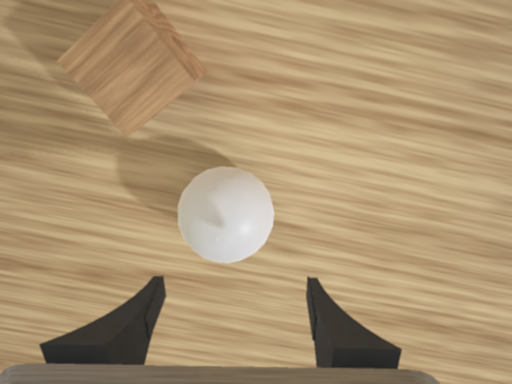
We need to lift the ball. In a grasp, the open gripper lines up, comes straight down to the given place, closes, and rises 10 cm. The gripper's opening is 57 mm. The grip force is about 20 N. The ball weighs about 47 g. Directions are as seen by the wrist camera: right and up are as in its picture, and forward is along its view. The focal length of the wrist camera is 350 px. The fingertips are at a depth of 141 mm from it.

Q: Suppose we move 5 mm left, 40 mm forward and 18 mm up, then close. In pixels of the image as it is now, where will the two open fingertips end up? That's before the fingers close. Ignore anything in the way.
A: [175, 231] and [285, 231]

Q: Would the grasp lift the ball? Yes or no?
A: No

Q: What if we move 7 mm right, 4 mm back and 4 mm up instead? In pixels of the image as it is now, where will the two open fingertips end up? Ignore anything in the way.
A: [180, 278] and [326, 279]

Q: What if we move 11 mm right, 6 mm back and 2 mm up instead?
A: [189, 284] and [337, 286]

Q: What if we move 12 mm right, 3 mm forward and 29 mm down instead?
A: [195, 354] and [333, 356]
